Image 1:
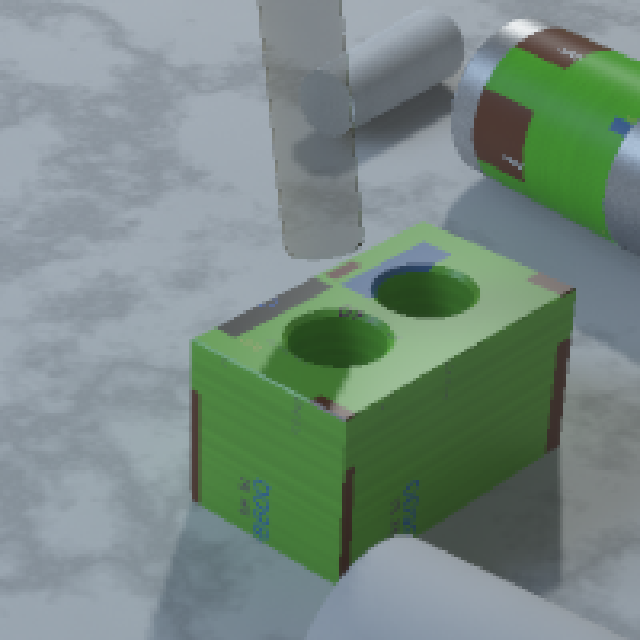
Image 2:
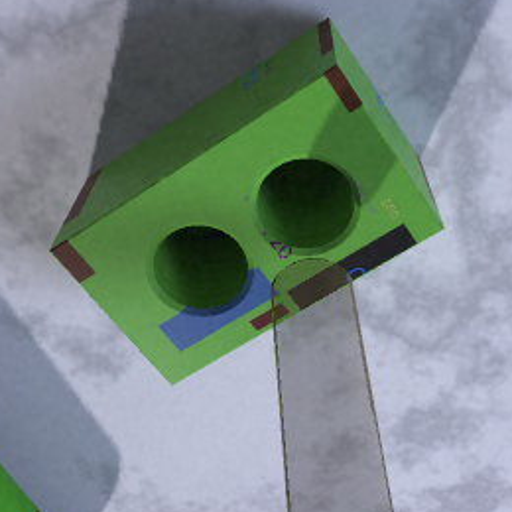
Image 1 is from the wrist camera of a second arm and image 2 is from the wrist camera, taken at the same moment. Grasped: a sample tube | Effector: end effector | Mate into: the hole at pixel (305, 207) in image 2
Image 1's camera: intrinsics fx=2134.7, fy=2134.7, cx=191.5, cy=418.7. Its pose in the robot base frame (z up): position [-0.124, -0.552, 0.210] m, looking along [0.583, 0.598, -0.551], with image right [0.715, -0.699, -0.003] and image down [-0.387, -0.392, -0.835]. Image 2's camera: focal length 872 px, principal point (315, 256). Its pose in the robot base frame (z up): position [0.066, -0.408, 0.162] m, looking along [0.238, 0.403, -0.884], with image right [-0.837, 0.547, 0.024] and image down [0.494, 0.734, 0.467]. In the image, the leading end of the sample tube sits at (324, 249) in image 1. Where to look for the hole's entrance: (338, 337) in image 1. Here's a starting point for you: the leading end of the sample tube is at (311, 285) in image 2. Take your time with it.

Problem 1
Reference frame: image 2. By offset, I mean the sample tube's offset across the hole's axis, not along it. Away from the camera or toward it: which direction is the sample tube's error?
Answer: Away from the camera.
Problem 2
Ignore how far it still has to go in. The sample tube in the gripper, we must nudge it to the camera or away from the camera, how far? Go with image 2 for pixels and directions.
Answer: To the camera, 8 mm.
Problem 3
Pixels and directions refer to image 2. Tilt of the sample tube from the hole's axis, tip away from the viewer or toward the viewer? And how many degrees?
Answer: 14° toward
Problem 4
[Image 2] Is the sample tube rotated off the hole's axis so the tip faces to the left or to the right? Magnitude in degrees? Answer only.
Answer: 4° left
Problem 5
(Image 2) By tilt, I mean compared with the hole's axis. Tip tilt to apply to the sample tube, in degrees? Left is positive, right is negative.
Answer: -4°
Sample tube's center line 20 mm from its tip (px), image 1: (312, 127)
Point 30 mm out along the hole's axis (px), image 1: (345, 169)
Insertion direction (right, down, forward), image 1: [0.00, 0.83, 0.55]
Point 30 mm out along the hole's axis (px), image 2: (308, 300)
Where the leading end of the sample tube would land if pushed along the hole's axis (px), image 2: (309, 250)
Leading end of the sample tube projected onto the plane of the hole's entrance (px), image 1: (321, 312)
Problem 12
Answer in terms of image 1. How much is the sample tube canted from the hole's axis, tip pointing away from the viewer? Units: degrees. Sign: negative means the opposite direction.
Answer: -12
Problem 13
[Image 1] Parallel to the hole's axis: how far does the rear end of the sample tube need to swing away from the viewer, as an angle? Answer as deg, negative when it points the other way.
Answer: -12
